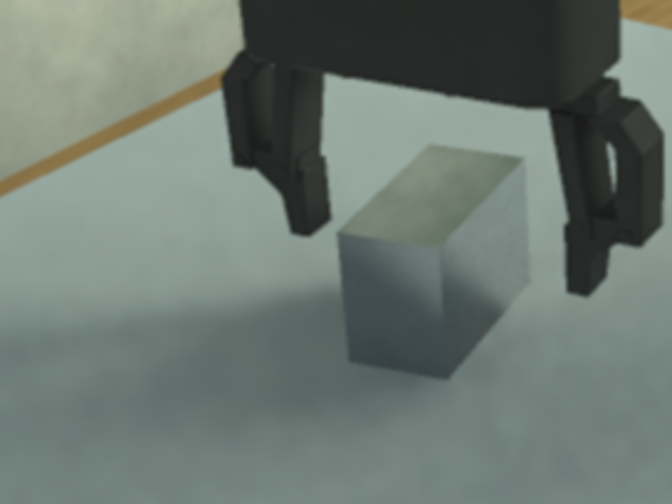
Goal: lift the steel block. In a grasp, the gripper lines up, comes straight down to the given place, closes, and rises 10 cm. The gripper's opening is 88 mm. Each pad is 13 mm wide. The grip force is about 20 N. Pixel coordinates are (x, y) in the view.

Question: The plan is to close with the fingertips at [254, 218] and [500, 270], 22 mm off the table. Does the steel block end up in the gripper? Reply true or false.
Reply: true
